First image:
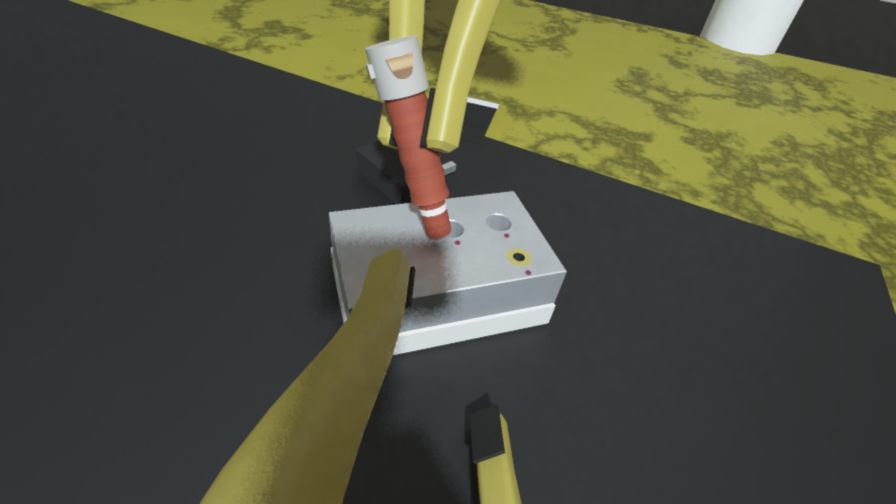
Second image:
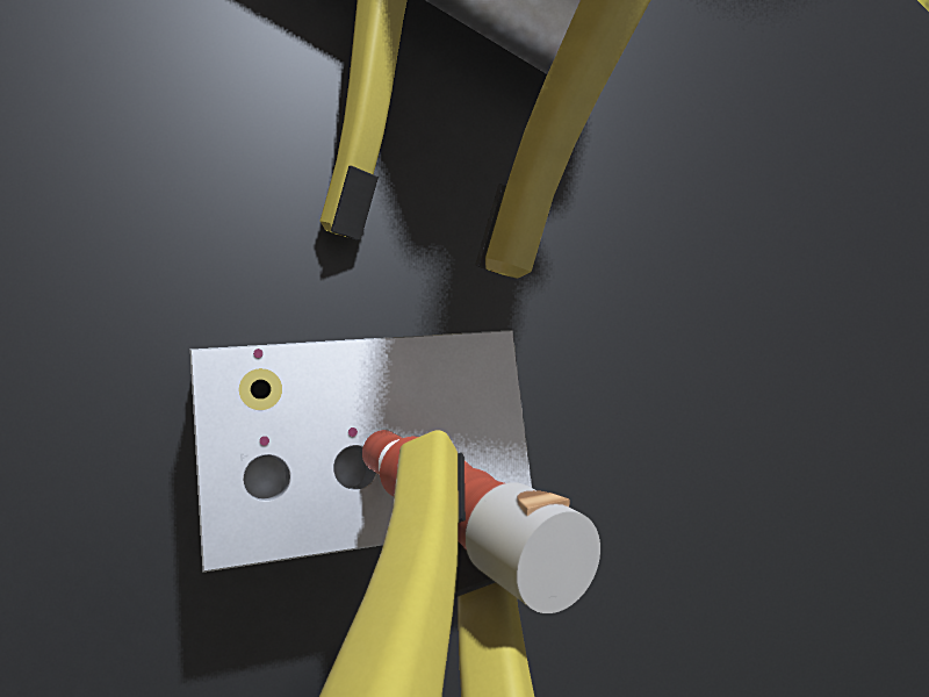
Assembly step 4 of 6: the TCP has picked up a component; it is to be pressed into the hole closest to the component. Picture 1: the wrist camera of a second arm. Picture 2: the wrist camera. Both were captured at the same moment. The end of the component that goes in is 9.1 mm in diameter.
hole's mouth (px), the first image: [450, 228]
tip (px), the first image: [439, 232]
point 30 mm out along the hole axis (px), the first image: [460, 156]
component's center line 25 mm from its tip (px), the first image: [422, 164]
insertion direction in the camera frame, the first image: [-0.10, 0.72, 0.69]
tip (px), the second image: [380, 449]
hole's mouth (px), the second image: [355, 467]
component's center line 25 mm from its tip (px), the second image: [436, 485]
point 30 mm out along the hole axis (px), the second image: [382, 466]
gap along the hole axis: 2 mm
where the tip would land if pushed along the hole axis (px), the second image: [379, 450]
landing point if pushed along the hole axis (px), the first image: [438, 236]
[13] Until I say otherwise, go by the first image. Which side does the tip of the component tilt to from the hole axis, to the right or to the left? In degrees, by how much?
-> 19 degrees right
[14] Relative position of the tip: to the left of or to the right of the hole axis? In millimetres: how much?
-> 4 mm left
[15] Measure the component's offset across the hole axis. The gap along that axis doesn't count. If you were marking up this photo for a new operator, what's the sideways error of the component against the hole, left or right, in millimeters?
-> Left, 4 mm
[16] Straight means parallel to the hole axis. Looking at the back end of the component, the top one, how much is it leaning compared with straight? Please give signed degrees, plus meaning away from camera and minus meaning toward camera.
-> +13°
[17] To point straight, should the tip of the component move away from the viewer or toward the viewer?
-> away
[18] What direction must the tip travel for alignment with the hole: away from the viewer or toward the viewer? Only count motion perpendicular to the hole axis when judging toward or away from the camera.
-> away
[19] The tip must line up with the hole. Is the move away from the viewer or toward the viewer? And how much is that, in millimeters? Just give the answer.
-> 5 mm away
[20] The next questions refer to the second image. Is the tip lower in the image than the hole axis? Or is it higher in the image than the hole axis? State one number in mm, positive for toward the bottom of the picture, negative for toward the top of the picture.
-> -4
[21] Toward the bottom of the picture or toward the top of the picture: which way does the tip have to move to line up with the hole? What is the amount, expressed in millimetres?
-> 4 mm down
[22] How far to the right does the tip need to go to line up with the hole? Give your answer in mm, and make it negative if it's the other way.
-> -5
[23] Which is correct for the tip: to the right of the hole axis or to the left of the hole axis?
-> right
